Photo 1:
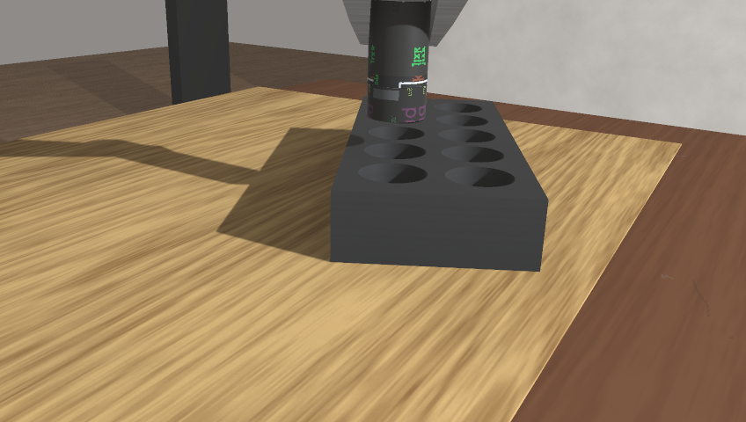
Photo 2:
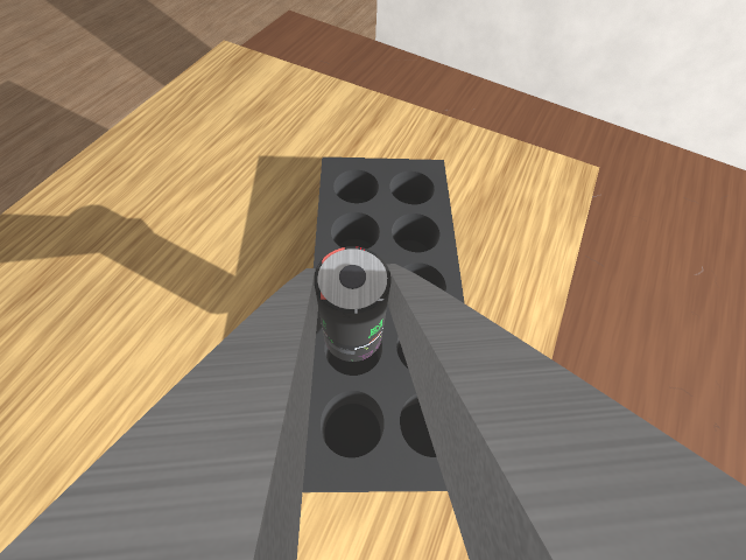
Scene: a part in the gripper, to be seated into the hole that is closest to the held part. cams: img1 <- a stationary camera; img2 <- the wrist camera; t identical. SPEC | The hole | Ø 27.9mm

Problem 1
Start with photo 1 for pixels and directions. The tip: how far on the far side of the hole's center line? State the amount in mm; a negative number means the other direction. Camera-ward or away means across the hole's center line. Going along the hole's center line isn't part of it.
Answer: 1
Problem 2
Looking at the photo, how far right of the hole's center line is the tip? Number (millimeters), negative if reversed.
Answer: 0
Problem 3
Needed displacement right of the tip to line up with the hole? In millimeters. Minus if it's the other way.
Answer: 0
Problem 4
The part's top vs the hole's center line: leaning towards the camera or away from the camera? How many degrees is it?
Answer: 0°
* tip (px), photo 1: [395, 116]
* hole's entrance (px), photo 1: [395, 150]
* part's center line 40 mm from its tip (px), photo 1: [399, 23]
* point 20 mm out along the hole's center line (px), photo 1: [396, 106]
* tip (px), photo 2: [353, 333]
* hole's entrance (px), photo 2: [353, 347]
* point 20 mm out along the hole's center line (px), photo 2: [353, 331]
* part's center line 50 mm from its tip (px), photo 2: [352, 277]
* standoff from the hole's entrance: 15 mm
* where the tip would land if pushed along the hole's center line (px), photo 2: [353, 345]
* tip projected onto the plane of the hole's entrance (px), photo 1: [394, 150]
